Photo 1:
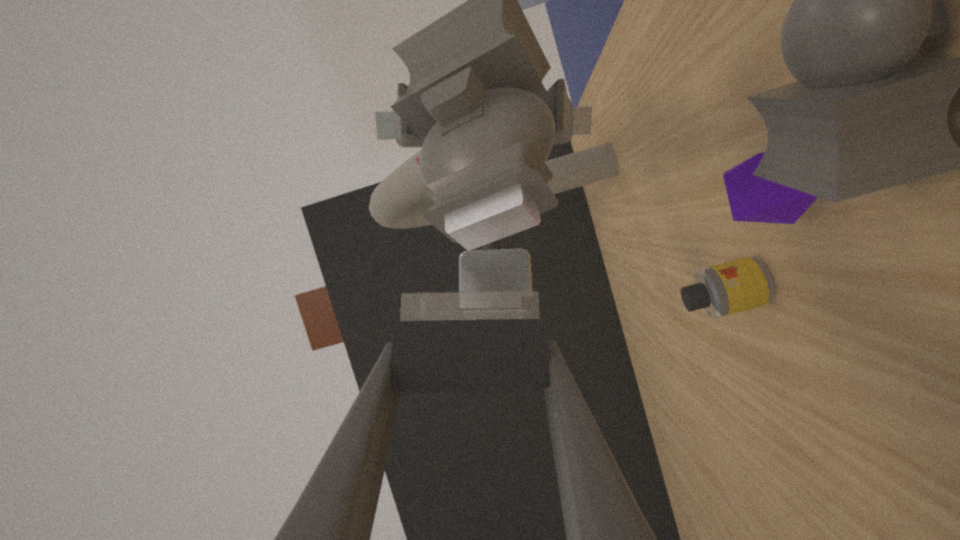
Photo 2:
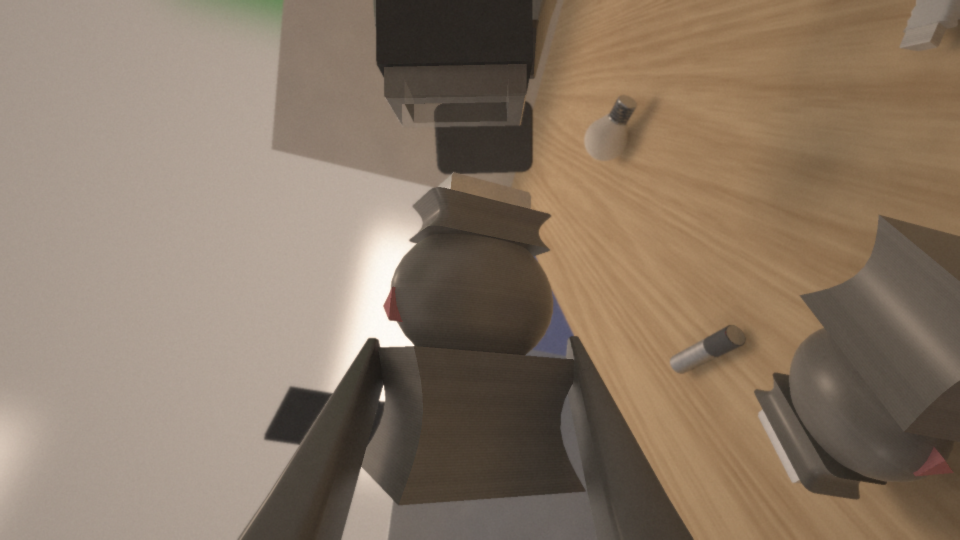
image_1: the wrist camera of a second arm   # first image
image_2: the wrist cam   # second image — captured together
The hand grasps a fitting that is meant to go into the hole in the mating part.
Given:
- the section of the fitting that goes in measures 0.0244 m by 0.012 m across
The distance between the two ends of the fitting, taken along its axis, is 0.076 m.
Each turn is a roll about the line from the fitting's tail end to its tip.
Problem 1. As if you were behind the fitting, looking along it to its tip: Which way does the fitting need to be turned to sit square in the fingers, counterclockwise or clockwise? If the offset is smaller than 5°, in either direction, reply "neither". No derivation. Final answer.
Counterclockwise
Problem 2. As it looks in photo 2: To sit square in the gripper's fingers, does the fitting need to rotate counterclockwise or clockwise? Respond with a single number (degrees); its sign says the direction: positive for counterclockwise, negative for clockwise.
+28
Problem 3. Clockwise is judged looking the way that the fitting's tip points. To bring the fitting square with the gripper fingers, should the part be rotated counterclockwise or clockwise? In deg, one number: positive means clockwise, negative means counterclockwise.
-28
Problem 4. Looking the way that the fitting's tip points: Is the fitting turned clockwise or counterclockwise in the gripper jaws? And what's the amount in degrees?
Clockwise, 28°
